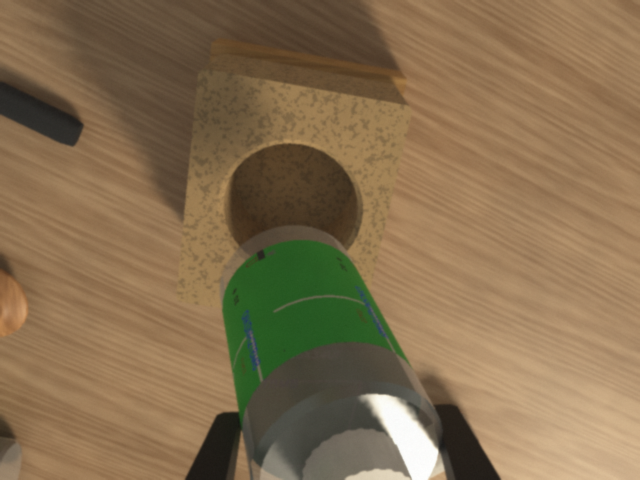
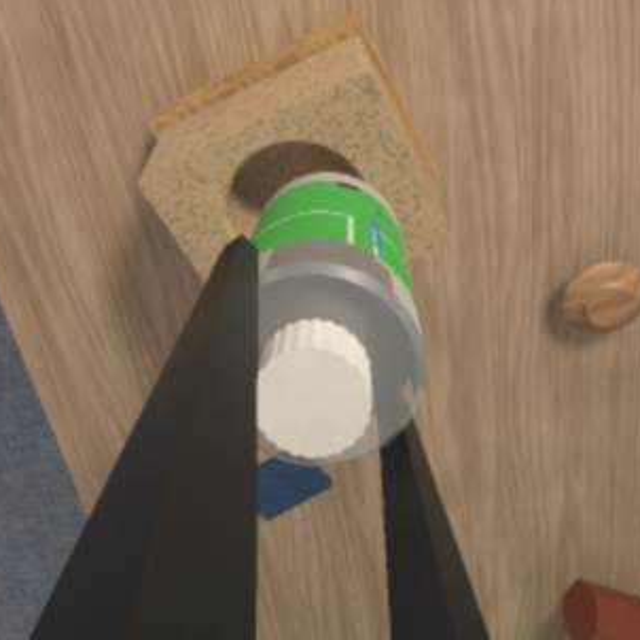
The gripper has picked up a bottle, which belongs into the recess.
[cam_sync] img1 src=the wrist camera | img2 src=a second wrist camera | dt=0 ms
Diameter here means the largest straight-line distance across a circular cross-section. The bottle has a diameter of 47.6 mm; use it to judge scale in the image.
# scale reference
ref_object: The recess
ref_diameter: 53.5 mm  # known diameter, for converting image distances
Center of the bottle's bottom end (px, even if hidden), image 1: [287, 284]
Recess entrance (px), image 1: [290, 210]
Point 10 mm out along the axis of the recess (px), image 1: [289, 220]
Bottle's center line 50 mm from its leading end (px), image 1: [319, 375]
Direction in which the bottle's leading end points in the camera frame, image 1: [-0.23, -0.46, 0.86]
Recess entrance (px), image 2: [295, 208]
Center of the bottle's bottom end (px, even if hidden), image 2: [327, 241]
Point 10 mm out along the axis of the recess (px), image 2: [295, 222]
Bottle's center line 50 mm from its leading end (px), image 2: [321, 304]
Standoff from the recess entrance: 36.4 mm
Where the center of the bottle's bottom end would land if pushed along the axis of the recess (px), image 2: [324, 189]
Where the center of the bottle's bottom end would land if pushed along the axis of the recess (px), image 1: [291, 242]
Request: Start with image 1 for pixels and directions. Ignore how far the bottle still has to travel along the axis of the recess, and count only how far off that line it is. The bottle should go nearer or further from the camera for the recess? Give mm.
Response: Nearer, 13.6 mm.
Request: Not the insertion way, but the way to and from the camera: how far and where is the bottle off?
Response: 13.6 mm too far from the camera
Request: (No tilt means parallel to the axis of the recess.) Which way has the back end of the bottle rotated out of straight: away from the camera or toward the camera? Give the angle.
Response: Away from the camera, 3°
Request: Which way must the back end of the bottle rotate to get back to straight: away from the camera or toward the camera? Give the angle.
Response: Toward the camera, 3°
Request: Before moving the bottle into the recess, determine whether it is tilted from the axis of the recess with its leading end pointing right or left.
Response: Left
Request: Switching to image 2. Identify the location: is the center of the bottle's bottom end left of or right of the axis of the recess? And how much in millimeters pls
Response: Right, 11.1 mm
